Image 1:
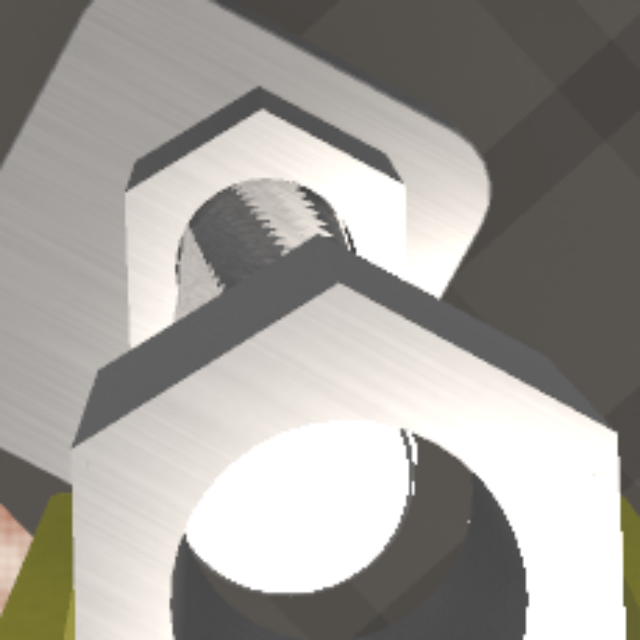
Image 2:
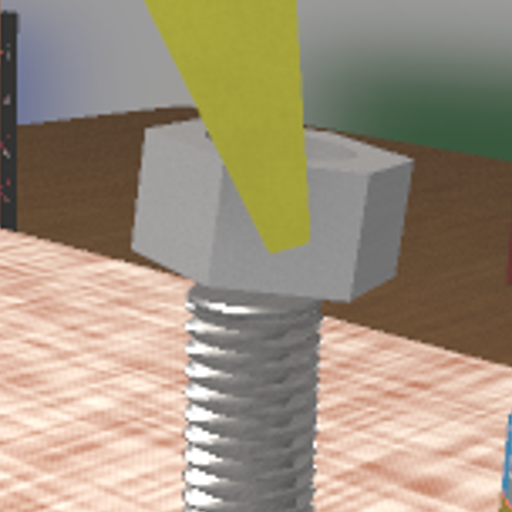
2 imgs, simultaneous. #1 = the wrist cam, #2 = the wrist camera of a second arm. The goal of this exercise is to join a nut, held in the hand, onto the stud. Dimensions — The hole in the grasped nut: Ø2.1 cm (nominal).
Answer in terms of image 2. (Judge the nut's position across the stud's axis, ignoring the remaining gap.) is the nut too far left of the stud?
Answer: no
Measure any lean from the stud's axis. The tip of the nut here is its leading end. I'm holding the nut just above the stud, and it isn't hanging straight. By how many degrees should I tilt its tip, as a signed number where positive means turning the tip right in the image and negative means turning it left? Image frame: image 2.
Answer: 6°
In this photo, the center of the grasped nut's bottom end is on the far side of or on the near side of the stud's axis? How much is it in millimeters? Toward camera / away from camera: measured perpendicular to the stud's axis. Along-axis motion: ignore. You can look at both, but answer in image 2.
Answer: near side, 2.4 mm
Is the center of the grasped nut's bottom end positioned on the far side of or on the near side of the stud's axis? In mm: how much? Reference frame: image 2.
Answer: near side, 2.4 mm
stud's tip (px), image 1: (287, 476)
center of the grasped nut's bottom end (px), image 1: (326, 492)
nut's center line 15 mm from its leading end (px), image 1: (346, 586)
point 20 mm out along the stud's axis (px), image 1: (302, 630)
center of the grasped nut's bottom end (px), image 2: (264, 264)
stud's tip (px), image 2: (255, 291)
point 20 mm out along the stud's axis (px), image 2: (260, 150)
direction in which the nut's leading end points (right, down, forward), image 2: [-0.15, 0.95, 0.28]
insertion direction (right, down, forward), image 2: [-0.05, 0.95, 0.29]
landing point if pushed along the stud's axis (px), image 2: (263, 296)
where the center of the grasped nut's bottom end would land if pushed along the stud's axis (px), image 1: (321, 464)
